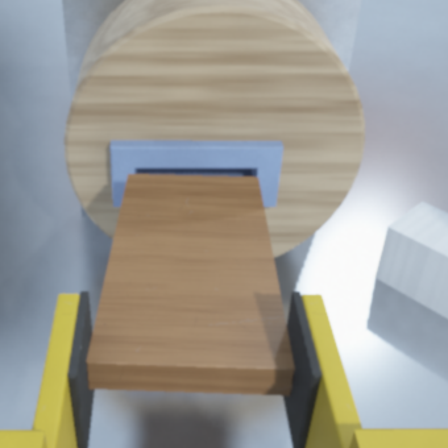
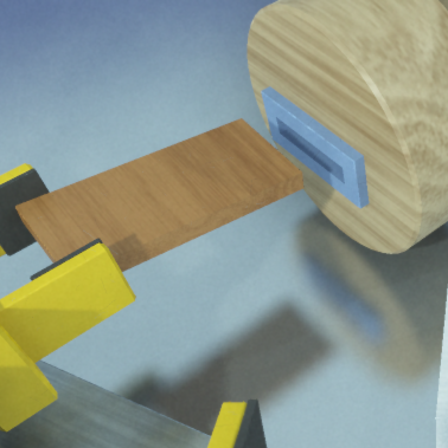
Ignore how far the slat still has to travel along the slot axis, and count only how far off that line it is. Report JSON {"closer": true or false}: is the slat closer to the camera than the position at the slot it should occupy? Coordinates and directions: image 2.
{"closer": true}
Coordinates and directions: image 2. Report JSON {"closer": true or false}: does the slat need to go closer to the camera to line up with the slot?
{"closer": false}
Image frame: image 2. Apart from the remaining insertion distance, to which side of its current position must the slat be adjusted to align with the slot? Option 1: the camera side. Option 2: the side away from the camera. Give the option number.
2
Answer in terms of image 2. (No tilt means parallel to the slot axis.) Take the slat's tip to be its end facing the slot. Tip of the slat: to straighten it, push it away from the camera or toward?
Toward
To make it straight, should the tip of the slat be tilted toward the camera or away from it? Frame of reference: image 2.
The tip should be tilted 1.8° toward the camera.
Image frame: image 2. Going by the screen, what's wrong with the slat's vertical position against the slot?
It's high
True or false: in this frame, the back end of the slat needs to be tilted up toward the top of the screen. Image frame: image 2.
False
